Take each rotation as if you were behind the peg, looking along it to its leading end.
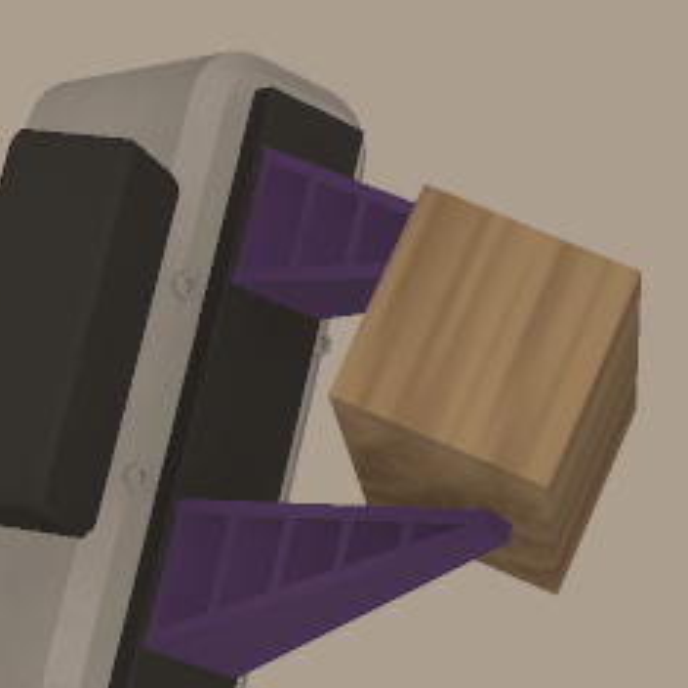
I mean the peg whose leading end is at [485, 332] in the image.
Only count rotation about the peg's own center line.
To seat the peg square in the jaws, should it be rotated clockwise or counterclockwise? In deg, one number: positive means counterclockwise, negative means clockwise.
-11.8
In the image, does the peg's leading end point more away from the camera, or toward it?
toward
